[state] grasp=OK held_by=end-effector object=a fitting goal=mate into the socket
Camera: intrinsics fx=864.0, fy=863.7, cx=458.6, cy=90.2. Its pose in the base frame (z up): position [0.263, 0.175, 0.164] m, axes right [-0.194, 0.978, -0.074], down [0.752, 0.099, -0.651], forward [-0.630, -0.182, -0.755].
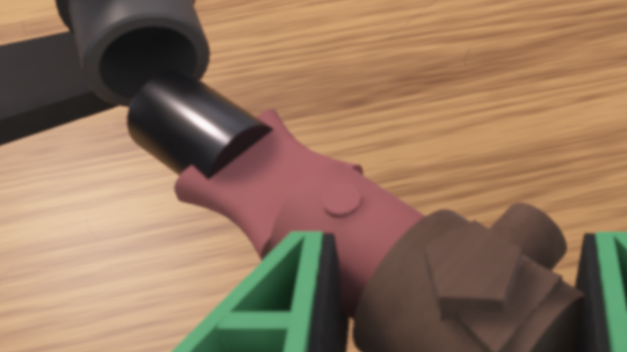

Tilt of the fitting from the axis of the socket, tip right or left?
left
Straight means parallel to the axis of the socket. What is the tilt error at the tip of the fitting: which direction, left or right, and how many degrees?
Left, 26°
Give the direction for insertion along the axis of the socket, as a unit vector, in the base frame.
[-0.81, -0.59, -0.04]
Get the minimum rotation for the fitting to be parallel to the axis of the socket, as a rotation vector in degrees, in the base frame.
[2, -1, -26]
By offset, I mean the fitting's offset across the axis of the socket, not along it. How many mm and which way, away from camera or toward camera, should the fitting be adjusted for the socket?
4.0 mm toward the camera.
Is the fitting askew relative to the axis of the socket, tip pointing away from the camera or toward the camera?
away
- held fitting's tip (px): (162, 107)
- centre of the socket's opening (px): (149, 64)
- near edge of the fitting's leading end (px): (153, 77)
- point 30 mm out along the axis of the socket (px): (202, 240)
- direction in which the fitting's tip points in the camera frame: [-0.78, -0.43, 0.45]
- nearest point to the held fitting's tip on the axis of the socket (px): (155, 85)
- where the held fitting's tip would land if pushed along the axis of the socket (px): (156, 86)
